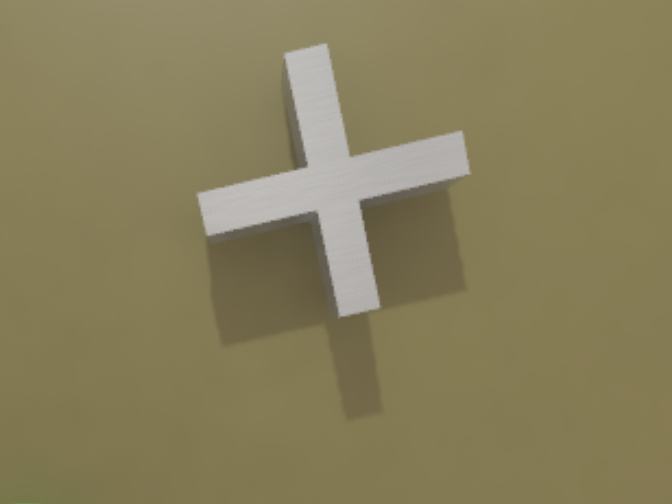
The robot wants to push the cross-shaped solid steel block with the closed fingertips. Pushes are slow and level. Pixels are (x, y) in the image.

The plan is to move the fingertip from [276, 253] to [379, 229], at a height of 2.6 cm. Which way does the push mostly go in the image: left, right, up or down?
right

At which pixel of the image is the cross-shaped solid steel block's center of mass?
[329, 191]

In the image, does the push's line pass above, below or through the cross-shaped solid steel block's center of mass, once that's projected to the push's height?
Below it

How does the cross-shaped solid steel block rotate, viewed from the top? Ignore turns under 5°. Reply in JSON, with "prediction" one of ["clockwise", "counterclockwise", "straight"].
{"prediction": "counterclockwise"}
